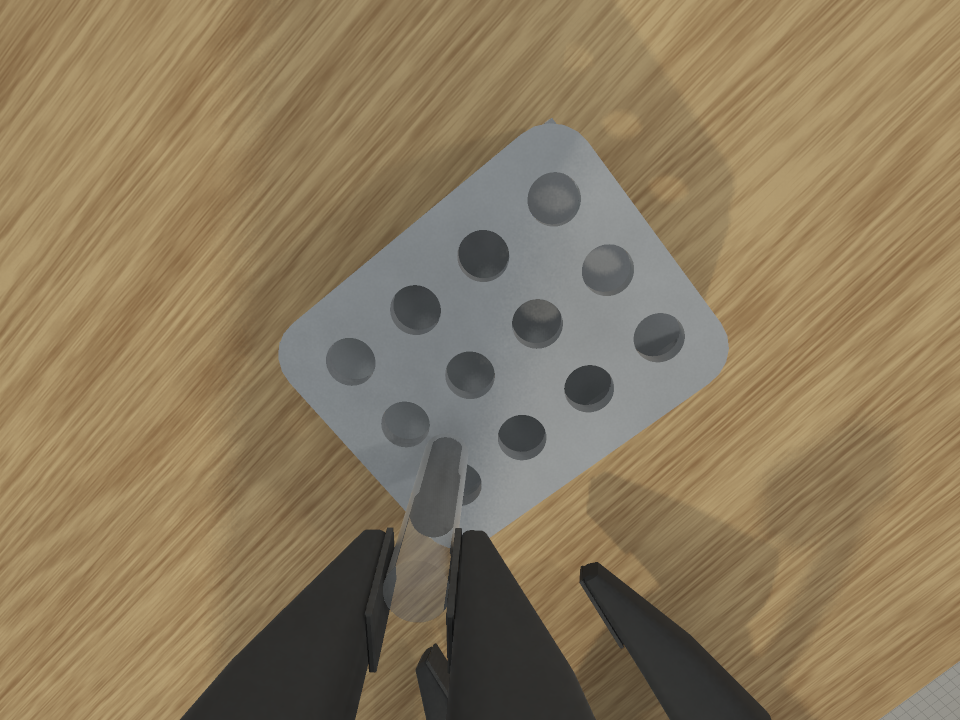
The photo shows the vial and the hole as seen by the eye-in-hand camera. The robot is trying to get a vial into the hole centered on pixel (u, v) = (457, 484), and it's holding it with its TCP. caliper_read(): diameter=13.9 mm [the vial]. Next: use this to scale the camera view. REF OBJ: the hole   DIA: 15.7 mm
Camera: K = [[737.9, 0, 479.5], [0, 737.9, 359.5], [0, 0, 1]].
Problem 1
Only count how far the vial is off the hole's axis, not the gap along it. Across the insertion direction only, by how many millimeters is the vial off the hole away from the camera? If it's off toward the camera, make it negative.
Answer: -13.5 mm
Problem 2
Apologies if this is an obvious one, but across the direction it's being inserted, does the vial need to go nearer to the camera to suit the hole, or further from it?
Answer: further
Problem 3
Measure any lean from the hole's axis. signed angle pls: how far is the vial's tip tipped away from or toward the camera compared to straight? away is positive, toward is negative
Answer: +3.6°
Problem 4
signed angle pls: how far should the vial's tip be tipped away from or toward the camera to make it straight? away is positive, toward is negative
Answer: -3.6°
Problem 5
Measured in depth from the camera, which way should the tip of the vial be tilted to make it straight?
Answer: Toward the camera
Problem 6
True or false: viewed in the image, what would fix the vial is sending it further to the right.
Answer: True
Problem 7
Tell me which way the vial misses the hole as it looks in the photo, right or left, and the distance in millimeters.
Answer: Left, 5.1 millimeters
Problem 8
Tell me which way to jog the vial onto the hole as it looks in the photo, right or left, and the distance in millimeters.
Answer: Right, 5.1 millimeters
